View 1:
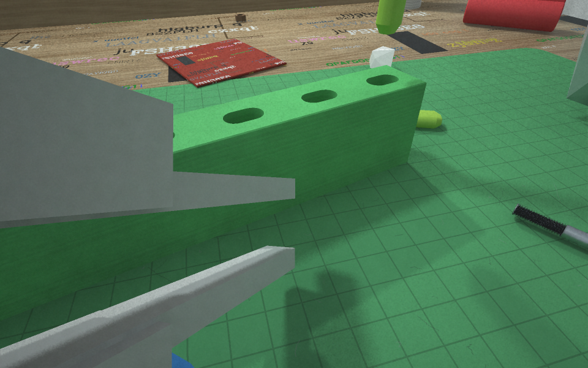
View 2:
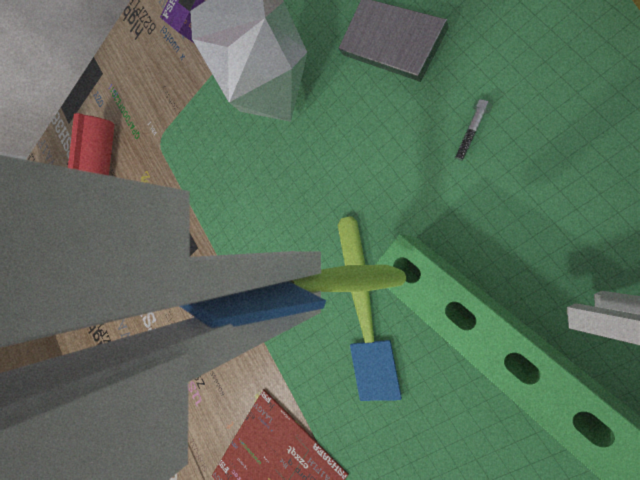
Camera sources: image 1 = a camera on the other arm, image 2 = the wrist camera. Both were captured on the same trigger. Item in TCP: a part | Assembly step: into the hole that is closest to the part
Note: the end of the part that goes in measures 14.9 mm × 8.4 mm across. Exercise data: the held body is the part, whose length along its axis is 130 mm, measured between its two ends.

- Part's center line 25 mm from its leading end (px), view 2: [374, 276]
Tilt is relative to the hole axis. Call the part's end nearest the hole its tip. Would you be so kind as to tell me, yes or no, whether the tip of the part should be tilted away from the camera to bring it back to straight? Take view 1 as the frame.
Yes
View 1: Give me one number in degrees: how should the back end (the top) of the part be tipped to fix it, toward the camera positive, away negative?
+6°
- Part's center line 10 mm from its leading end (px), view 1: [391, 8]
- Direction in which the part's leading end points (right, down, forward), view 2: [0.54, 0.05, 0.84]
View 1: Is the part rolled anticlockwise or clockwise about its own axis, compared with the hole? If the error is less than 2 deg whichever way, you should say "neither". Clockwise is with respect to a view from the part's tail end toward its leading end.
Anticlockwise
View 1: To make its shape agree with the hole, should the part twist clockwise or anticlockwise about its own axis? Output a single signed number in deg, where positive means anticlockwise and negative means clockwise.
-21
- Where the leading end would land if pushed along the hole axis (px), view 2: [404, 272]
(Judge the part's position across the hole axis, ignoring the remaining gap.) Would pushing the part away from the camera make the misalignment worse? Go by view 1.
Yes
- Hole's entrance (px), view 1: [382, 79]
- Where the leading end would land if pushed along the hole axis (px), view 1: [379, 78]
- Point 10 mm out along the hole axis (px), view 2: [402, 271]
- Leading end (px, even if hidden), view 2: [394, 275]
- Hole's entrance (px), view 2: [406, 270]
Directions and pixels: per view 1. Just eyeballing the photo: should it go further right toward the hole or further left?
It should go further right.
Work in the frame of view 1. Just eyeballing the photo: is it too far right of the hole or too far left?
It's too far left.
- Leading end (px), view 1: [386, 33]
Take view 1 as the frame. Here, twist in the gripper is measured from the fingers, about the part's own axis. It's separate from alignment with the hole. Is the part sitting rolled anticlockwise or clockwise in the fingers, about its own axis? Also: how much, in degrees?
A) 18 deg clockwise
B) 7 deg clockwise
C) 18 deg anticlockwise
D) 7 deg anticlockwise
A
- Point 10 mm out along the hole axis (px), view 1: [385, 58]
